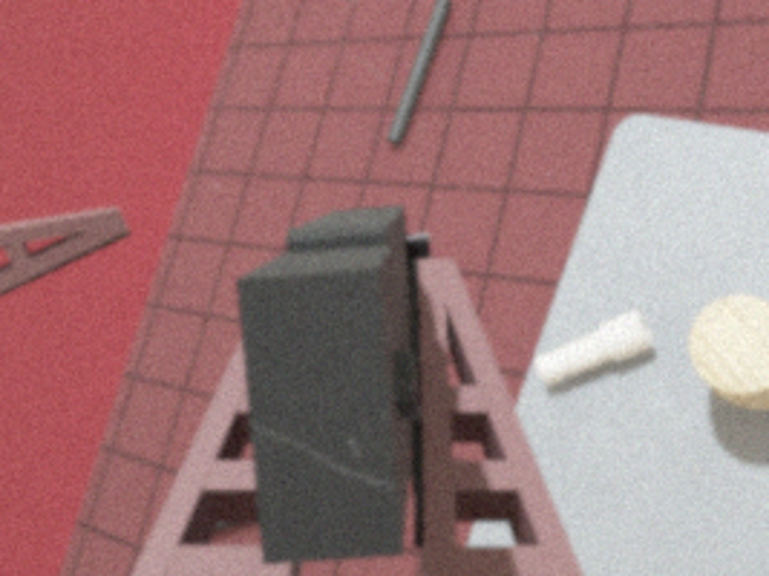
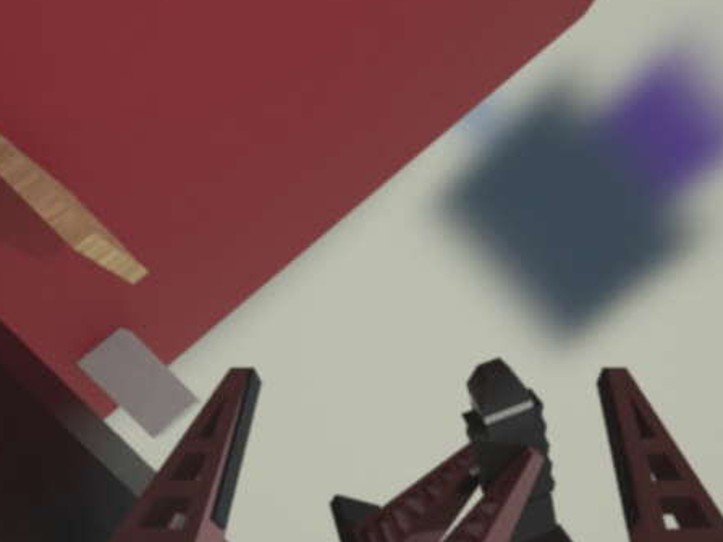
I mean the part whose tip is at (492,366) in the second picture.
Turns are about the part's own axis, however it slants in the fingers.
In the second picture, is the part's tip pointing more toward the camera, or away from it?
toward

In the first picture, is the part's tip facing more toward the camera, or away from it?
away

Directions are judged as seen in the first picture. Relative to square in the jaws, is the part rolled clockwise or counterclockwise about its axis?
counterclockwise
